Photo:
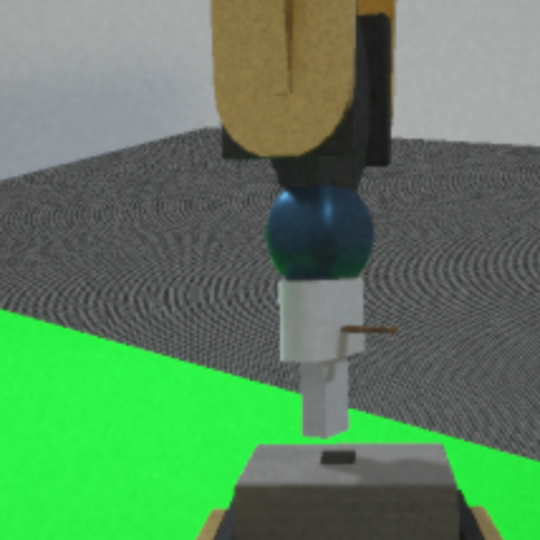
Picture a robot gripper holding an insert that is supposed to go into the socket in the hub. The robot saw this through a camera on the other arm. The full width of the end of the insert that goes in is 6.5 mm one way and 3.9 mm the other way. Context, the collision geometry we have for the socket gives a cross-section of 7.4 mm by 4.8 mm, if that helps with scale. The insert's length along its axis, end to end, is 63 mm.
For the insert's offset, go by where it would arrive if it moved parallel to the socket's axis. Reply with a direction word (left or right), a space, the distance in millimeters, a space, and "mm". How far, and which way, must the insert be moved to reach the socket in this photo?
right 2 mm
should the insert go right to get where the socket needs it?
yes
